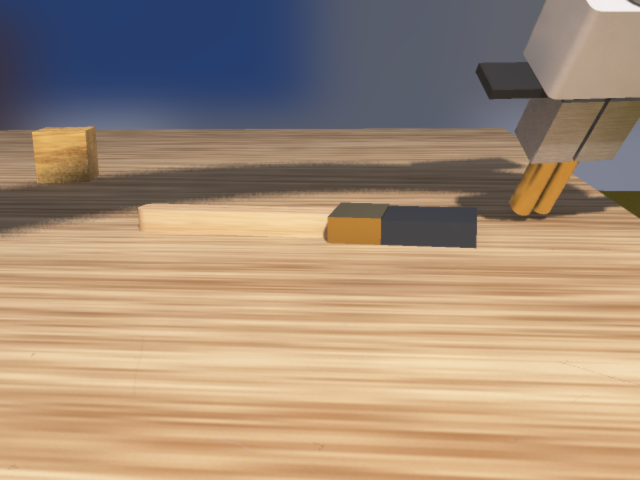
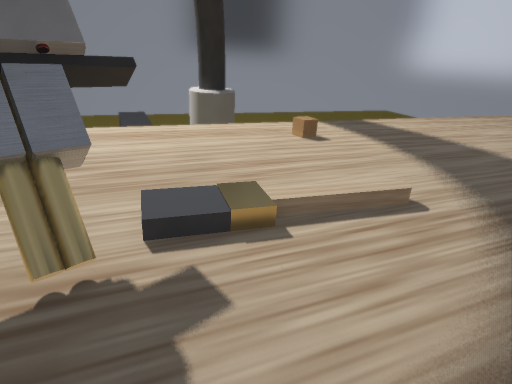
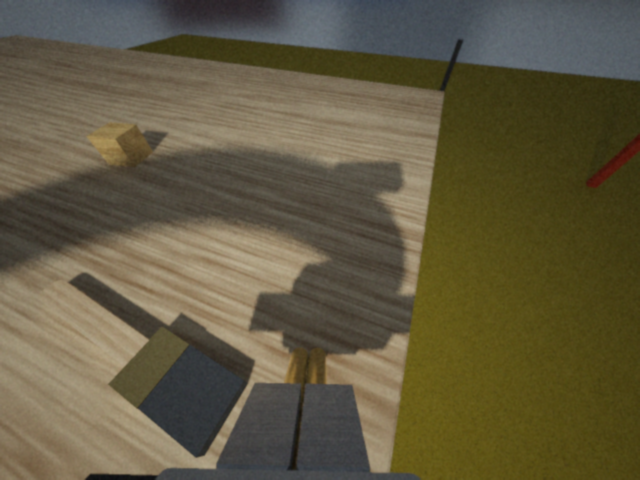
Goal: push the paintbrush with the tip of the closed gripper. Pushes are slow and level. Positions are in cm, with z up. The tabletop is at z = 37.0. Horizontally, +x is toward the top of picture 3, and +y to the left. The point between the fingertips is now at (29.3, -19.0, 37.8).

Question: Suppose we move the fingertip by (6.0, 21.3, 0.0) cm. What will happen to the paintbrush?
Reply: It slides along with almost no turn.

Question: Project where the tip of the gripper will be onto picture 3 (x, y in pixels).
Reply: (51, 277)

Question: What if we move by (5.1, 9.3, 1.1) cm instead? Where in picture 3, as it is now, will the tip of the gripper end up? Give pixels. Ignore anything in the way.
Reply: (187, 280)
